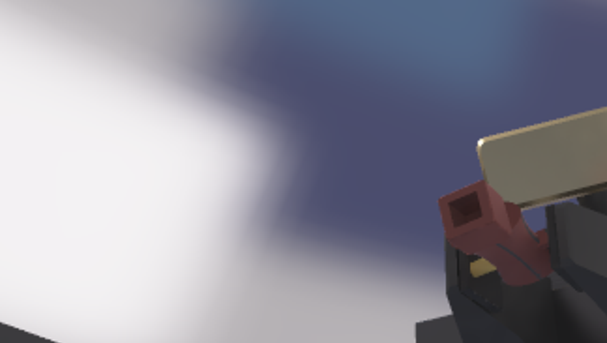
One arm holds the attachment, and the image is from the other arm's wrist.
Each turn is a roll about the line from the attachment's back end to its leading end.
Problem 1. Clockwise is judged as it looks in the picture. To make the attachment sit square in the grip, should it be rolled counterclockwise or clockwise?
Clockwise

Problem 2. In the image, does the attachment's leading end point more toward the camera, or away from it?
Toward
